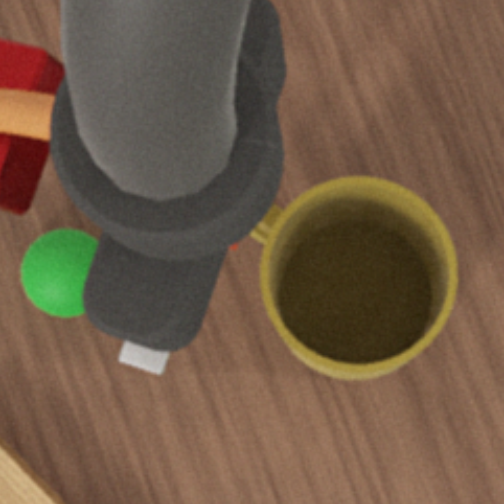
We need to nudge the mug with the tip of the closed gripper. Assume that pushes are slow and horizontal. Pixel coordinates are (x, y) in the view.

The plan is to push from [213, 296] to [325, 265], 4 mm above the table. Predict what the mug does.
It slides, and turns clockwise by about 25° (seen from above).
